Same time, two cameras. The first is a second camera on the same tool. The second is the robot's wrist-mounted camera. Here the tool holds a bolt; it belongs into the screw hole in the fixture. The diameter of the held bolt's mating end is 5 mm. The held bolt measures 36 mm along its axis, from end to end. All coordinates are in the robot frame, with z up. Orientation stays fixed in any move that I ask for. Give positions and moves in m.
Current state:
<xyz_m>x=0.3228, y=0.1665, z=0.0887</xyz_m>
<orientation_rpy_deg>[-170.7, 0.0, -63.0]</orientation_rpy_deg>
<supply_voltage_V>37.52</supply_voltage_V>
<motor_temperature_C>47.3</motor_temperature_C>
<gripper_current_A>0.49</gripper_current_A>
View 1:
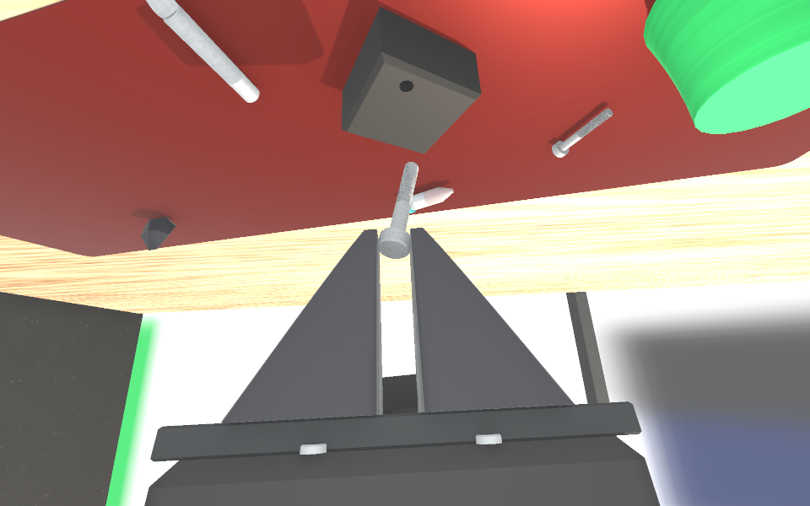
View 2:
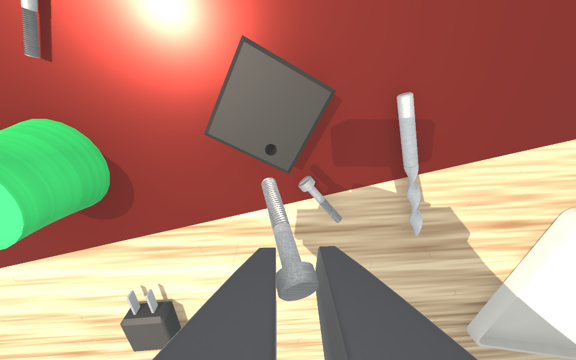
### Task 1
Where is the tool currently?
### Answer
x=0.3228, y=0.1665, z=0.0887

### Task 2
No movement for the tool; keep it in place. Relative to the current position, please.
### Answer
x=0.0000, y=0.0000, z=0.0000
